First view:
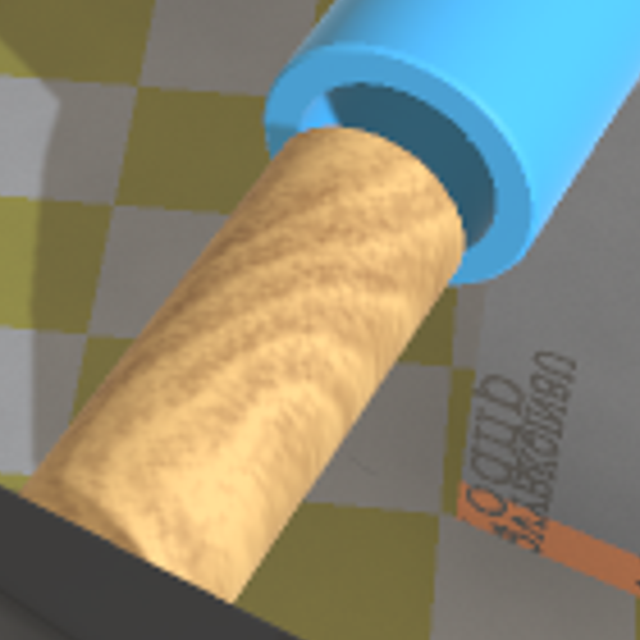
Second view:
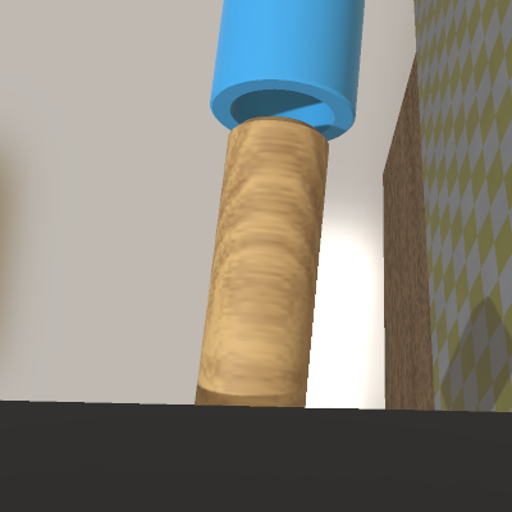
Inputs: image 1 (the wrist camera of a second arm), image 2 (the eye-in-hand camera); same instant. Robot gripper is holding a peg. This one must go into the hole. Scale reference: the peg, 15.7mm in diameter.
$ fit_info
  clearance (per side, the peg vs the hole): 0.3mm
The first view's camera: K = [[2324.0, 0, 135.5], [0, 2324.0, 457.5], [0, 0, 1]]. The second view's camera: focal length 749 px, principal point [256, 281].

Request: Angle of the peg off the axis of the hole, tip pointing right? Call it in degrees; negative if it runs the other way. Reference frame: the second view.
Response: 0
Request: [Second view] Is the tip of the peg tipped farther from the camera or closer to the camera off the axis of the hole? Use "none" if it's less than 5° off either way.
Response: none
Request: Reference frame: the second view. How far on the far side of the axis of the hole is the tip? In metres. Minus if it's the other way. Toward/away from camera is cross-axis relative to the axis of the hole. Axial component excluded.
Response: 0.0000
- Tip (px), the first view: [375, 200]
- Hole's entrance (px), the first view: [395, 172]
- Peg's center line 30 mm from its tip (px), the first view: [172, 482]
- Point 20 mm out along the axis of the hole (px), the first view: [268, 351]
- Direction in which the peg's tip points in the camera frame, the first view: [0.51, -0.69, 0.52]
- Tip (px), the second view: [279, 135]
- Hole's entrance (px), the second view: [282, 115]
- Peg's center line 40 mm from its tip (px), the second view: [251, 394]
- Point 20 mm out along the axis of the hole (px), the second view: [269, 237]
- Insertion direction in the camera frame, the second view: [0.11, -0.97, 0.24]
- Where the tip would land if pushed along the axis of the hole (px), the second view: [281, 115]
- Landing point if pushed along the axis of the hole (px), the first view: [395, 171]
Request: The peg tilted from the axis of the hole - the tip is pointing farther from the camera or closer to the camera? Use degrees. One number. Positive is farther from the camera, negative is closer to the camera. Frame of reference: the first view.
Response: 0
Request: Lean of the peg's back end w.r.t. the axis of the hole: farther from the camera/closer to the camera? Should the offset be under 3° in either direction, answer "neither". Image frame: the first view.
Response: neither
